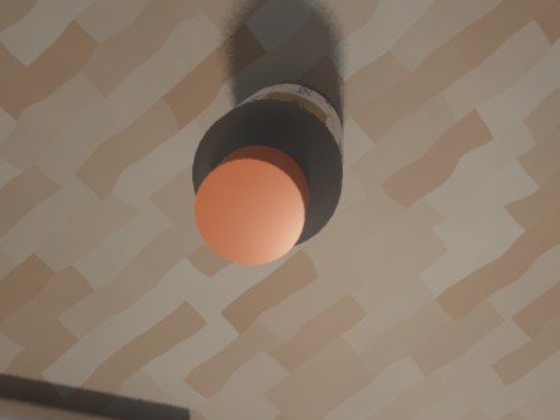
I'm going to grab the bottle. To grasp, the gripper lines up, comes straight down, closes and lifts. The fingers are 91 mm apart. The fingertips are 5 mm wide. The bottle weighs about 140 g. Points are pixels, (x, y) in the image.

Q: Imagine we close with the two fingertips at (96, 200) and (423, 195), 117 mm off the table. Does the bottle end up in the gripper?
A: Yes.
